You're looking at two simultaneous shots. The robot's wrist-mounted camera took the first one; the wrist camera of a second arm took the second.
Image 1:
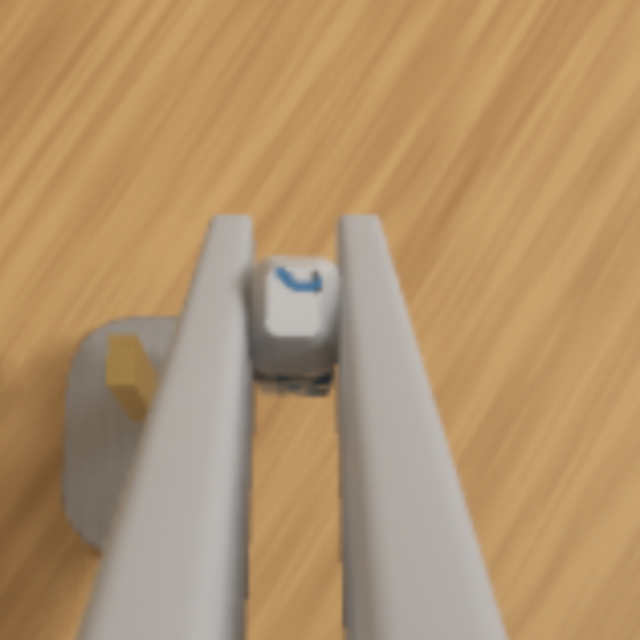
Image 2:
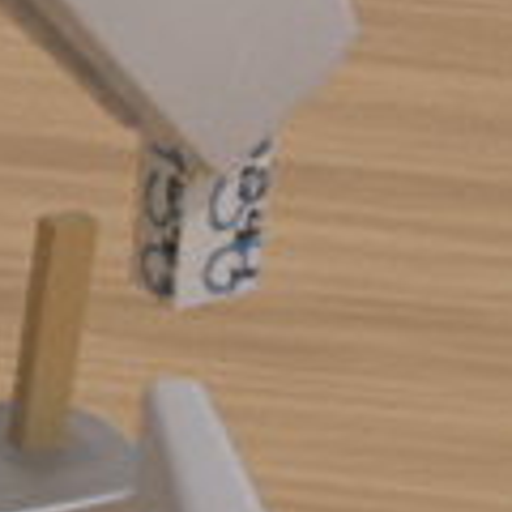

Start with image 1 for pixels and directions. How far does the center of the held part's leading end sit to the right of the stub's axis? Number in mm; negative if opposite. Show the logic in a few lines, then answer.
Bottom at [296, 349], stub at [121, 358]
Gap along the axis ≈ 0.7 mm
Pushed straight on, it lands at [296, 350]
Its miss has a component of 174.9 px to the right
Scale that way ≈ 9.72 px/mm
Offset = 174.9 / 9.72 = 18.0 mm
Final answer: 18.0
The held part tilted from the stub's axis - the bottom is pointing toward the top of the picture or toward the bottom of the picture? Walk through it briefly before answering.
Bottom at [296, 349]
30 mm back along its center line: [294, 320]
If it were straight, that would be at [294, 281]
The difference has a component of 38.6 px toward the bottom of the picture
At about 11.55 px/mm, that's 38.6 / 11.55 = 3.3 mm
Its top leans asin(3.3 / 30) = 6° that way, so its bottom points toward the top of the picture
Final answer: up
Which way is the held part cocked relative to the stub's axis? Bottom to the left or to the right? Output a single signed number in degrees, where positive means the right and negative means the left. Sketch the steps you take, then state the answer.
Bottom at [296, 349]
30 mm back along its center line: [294, 320]
If it were straight, that would be at [294, 281]
The difference has a component of 0.2 px to the right
At about 11.85 px/mm, that's 0.2 / 11.85 = 0.0 mm
Its top leans asin(0.0 / 30) = 0° that way
Final answer: 0
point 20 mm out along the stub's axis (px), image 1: [97, 317]
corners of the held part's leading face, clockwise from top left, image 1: [262, 302], [332, 305], [330, 397], [259, 394]
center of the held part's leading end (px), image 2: [192, 285]
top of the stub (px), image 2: [69, 218]
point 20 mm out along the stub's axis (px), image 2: [99, 21]
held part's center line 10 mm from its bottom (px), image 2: [200, 186]
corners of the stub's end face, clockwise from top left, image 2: [38, 215], [82, 209], [99, 220], [55, 227]
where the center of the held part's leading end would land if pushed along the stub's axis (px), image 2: [190, 292]
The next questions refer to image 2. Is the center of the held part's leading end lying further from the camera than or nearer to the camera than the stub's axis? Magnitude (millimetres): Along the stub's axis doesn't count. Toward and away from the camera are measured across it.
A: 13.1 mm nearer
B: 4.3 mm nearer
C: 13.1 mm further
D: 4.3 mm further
A
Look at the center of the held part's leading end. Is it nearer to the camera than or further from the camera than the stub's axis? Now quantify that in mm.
nearer, 13.1 mm
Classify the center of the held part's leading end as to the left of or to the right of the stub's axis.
right
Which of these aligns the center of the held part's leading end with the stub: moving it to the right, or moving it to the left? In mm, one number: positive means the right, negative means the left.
-12.3
